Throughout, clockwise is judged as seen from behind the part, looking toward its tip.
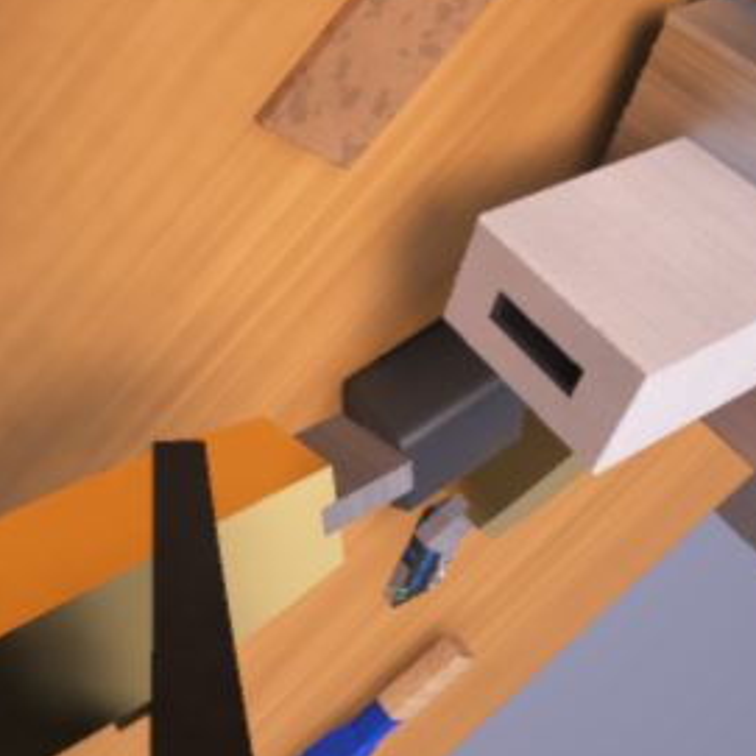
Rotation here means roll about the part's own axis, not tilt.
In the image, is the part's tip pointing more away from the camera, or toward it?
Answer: Away
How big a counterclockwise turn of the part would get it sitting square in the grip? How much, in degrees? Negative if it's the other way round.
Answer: -19
